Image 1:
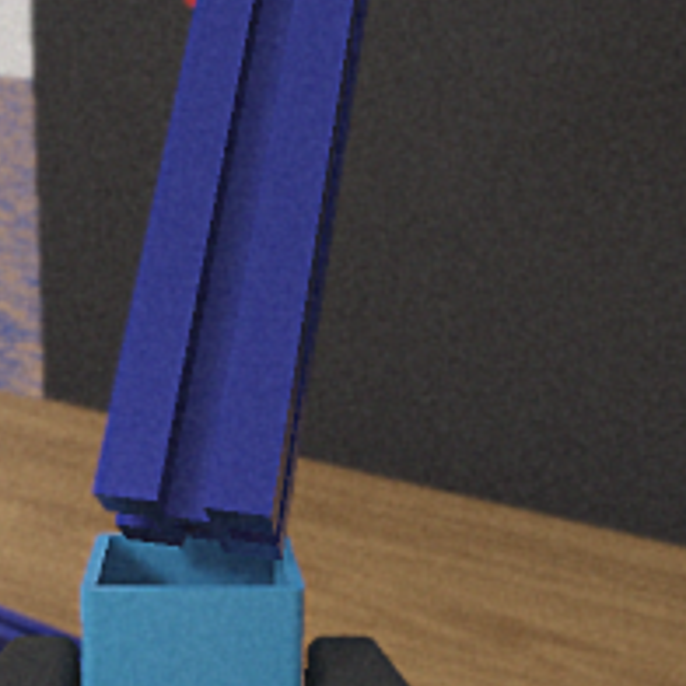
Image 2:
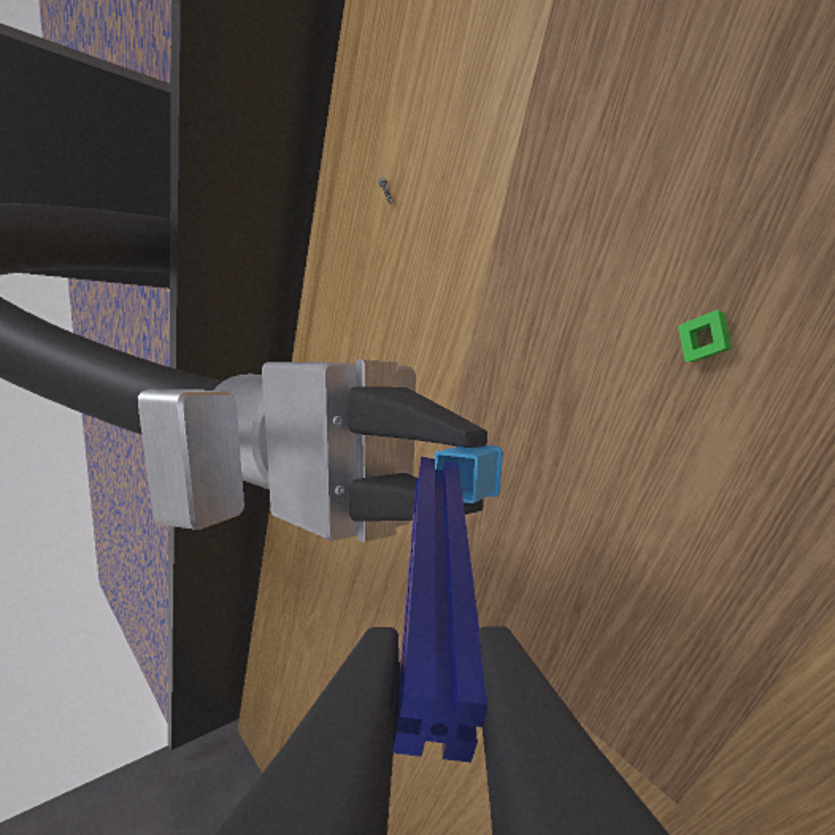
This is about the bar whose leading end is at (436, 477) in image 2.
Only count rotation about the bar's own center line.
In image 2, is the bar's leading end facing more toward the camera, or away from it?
away
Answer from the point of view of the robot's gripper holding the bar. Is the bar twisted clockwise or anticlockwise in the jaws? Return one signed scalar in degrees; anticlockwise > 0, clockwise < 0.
-11
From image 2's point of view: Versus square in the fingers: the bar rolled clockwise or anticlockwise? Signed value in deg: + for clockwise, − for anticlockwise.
11
